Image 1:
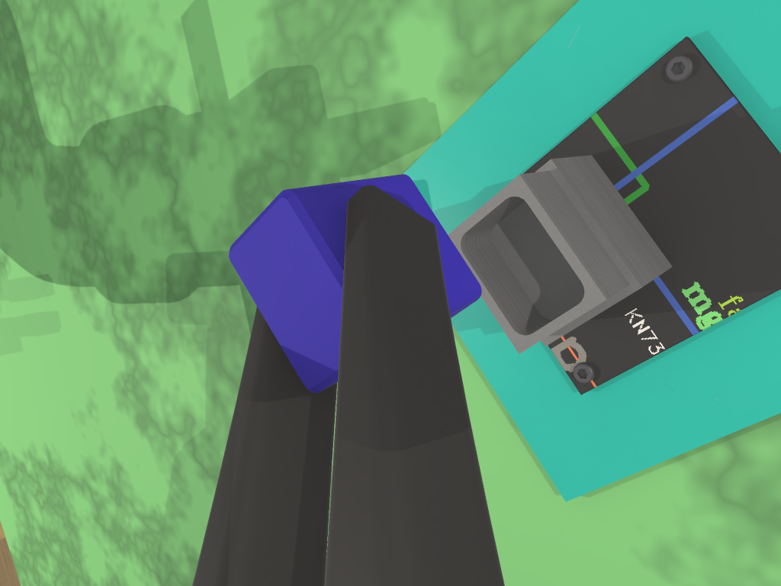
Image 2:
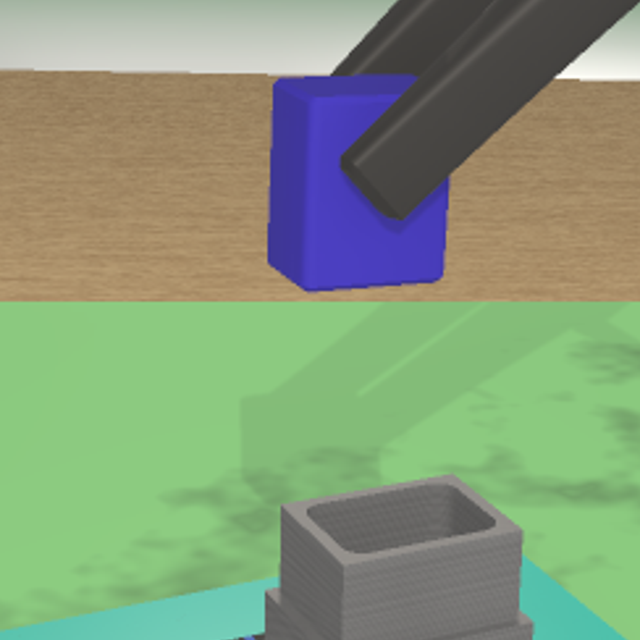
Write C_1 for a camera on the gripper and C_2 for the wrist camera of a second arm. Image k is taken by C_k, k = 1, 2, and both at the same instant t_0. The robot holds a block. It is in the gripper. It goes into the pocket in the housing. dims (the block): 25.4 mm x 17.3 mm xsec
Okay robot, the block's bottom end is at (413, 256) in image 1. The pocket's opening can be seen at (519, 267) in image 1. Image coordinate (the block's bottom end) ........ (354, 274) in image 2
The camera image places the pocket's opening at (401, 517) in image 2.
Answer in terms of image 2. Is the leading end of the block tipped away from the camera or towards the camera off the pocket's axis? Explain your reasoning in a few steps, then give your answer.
If it were straight, the block would be seen about 72° from end-on
It's seen about 74° from end-on
Its rear end leans 74 - 72 = 2° away from the camera, so its leading end points towards the camera
Final answer: Towards
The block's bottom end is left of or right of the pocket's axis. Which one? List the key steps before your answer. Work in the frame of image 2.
Leading end at (354, 274), pocket at (401, 517)
Gap along the axis ≈ 43.0 mm
Pushed straight in, it lands at (348, 512)
Its miss has a component of 52.3 px left
Scale that way ≈ 5.84 px/mm
Offset = 52.3 / 5.84 = 9.0 mm
Final answer: Left
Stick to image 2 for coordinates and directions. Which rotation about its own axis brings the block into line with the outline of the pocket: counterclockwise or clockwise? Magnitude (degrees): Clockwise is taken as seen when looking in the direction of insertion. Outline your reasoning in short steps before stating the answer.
Across its leading end, its midline runs from (288, 279) to (419, 269)
Matched to the pocket, that would run from (289, 279) to (418, 268)
So it's rolled about 1° clockwise
Final answer: 1° counterclockwise
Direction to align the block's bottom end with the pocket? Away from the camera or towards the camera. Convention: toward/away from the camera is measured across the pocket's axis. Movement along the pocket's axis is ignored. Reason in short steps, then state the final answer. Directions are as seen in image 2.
Image 2: leading end at (354, 274), pocket at (401, 517)
Image 1: leading end at (413, 256), pocket at (519, 267)
Let g be the gap along the axis, d the offset away from image 2's camera, and s the offset to the right in image 2
s ≈ -9.0 mm
In image 2 it looks 39.4 mm out along the axis: 0.9 g + 0.43 d + 0.01 s = 39.4
In image 1 it looks 16.4 mm out along the axis: 0.45 g - 0.87 d + 0.2 s = 16.4
Solving: g = 43.2 mm, d = 1.4 mm
Final answer: Towards
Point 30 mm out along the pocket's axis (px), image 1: (453, 292)
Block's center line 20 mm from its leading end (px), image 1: (345, 279)
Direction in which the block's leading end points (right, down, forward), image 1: [0.55, -0.22, 0.80]
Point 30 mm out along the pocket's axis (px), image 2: (406, 353)
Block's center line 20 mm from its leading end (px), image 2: (360, 154)
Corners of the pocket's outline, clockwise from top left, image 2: (299, 507), (447, 480), (504, 526), (350, 556)
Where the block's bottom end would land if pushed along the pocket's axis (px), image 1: (518, 228)
